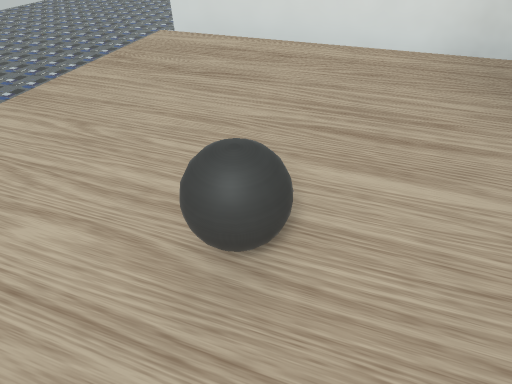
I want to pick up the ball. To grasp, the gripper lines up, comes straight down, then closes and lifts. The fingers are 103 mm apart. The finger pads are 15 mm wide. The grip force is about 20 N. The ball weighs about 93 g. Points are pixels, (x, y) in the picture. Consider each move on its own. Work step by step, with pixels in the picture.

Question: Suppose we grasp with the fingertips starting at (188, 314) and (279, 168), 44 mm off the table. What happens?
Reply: Way in: a finger hits the ball at (271, 151).
Answer: A finger hits the ball on the way in.

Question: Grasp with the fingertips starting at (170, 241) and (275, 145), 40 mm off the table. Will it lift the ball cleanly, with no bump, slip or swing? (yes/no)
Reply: Way in: clear.
The fingers overlap it by 27 mm from their tips.
Width at the pads: 64 mm
Once gripped, the pads press on it about 10° from head-on.
Weight: about 93 g
Center of mass: (236, 194), 3 mm horizontally from the middle of where it's gripped
The pads can hold that.
Answer: yes
